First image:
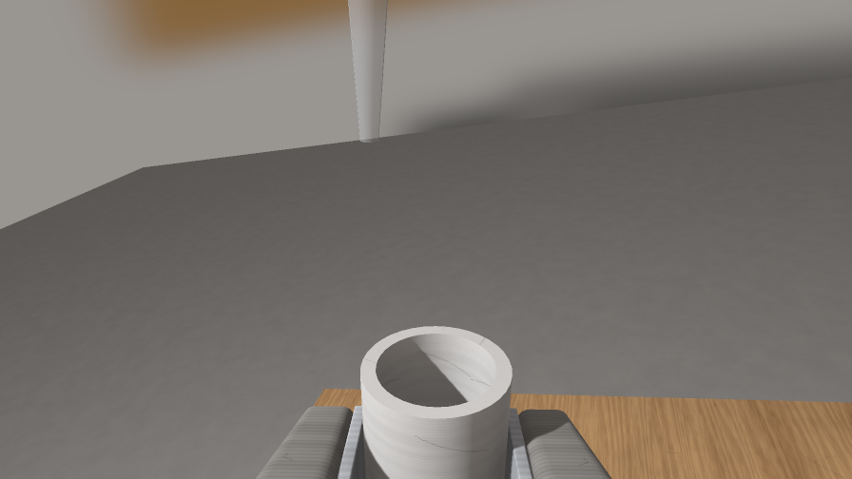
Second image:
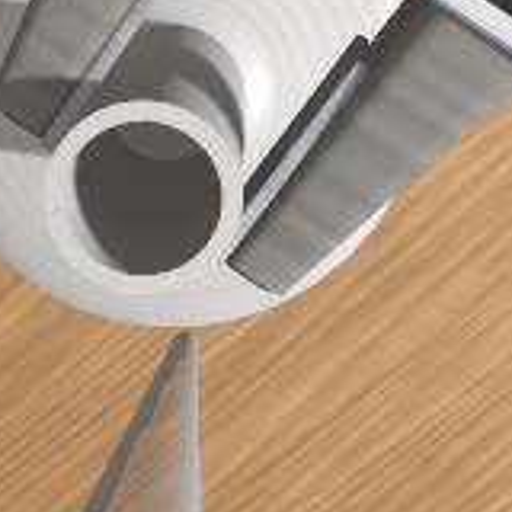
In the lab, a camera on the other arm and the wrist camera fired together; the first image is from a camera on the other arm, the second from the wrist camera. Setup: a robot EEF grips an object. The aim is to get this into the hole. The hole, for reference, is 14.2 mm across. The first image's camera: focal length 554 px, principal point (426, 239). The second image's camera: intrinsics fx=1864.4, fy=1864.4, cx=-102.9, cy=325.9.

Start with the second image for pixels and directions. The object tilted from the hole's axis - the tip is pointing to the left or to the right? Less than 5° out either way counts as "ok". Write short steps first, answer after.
Tip at (186, 342)
30 mm back along its center line: (149, 488)
If it were straight, that would be at (170, 481)
The difference has a component of 19.9 px to the left
At about 16.48 px/mm, that's 19.9 / 16.48 = 1.2 mm
Its back end leans asin(1.2 / 30) = 2° that way, so its tip points to the right
So: ok

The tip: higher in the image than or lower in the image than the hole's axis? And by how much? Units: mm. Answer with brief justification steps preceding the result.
Tip at (186, 342), hole at (142, 199)
Gap along the axis ≈ 26.4 mm
Pushed straight in, it lands at (195, 258)
Its miss has a component of 57.4 px toward the bottom of the picture
Scale that way ≈ 10.89 px/mm
Offset = 57.4 / 10.89 = 5.3 mm
So: lower, 5.3 mm

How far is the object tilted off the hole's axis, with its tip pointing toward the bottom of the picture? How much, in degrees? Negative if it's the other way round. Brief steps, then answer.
Tip at (186, 342)
30 mm back along its center line: (149, 488)
If it were straight, that would be at (170, 481)
The difference has a component of 8.3 px toward the bottom of the picture
At about 15.28 px/mm, that's 8.3 / 15.28 = 0.5 mm
Its back end leans asin(0.5 / 30) = 1° that way, so its tip points toward the top of the picture
So: -1

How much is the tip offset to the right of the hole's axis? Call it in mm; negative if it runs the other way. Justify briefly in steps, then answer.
Tip at (186, 342), hole at (142, 199)
Gap along the axis ≈ 26.4 mm
Pushed straight in, it lands at (195, 258)
Its miss has a component of 56.2 px to the right
Scale that way ≈ 11.27 px/mm
Offset = 56.2 / 11.27 = 5.0 mm
So: 5.0
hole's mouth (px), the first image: (436, 366)
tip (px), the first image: (369, 140)
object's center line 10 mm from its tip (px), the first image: (368, 36)
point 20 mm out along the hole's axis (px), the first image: (437, 206)
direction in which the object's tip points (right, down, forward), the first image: [-0.03, 0.93, 0.36]
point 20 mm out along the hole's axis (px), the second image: (128, 252)
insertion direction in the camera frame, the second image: [0.18, -0.28, 0.94]
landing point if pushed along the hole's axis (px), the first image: (377, 357)

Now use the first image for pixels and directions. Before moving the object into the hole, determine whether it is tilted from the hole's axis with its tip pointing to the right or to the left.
left

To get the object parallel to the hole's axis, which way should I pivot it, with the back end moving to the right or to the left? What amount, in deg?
left, 2°

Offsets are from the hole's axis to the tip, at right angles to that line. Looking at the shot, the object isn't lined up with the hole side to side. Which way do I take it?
Right

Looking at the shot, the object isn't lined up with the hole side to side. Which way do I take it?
Right
